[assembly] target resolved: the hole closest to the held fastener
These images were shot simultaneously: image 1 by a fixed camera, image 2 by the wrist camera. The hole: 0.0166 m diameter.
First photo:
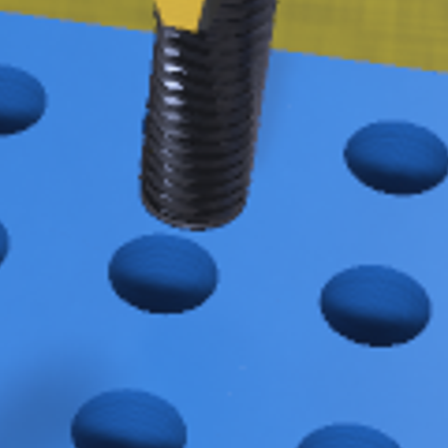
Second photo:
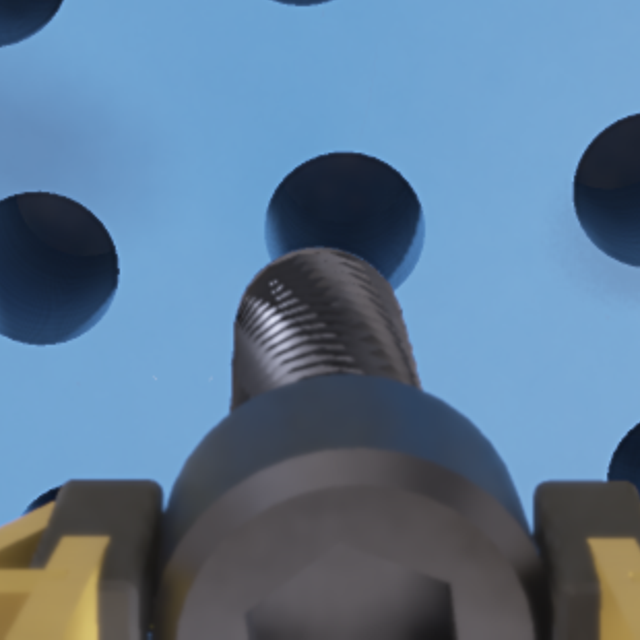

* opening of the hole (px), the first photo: (163, 273)
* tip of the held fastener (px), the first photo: (192, 196)
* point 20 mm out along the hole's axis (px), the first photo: (173, 175)
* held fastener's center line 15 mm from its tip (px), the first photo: (203, 113)
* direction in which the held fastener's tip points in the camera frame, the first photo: [-0.02, 0.61, 0.79]
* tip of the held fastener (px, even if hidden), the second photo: (317, 325)
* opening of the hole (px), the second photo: (344, 230)
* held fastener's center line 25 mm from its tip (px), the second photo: (329, 429)
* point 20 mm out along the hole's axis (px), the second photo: (344, 290)
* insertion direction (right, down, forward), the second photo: [0.02, -0.18, 0.98]
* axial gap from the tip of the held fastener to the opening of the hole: 19 mm
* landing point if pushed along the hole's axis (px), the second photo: (320, 263)
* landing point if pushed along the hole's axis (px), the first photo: (181, 290)
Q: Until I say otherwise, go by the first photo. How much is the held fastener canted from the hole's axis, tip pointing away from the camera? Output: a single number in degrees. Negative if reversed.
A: -3
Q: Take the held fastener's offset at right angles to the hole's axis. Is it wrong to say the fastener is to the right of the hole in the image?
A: No
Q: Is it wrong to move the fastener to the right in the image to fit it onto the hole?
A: Yes
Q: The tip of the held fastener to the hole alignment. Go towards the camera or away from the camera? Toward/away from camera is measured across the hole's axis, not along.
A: away
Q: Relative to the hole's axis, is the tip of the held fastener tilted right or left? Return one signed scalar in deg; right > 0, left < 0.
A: -1
